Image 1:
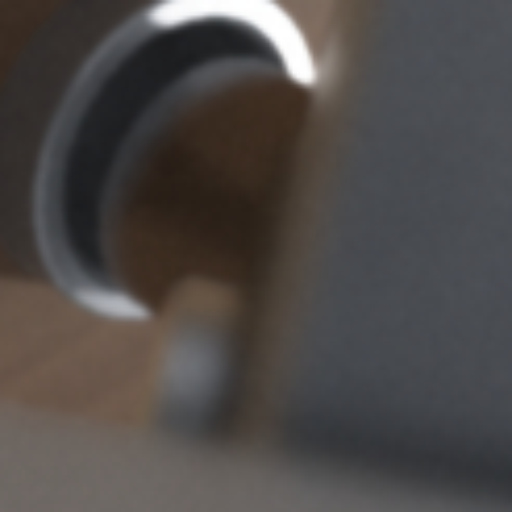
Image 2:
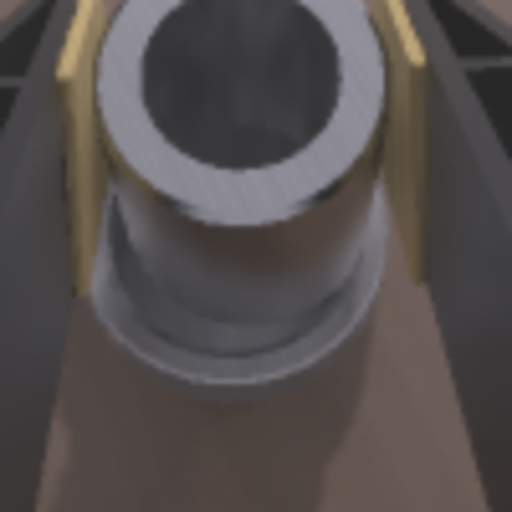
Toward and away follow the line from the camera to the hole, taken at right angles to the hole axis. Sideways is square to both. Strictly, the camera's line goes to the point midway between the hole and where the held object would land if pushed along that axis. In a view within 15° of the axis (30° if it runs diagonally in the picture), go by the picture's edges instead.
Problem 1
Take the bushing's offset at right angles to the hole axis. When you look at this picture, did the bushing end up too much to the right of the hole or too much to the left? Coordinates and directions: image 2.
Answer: right

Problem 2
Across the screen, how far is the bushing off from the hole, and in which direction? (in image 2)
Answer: 1.6 mm to the right

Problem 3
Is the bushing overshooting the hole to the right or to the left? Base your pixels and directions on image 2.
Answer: right

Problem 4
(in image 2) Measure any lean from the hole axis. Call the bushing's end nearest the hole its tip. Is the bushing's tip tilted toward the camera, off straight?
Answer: No.

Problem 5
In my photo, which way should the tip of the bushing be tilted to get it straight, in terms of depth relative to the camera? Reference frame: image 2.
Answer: Toward the camera

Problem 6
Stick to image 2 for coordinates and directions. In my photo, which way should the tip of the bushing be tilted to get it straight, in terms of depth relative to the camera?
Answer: Toward the camera

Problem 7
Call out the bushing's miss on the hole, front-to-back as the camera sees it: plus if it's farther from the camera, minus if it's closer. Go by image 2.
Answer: +0.8 mm

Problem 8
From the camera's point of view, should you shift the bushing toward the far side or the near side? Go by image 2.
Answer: The near side
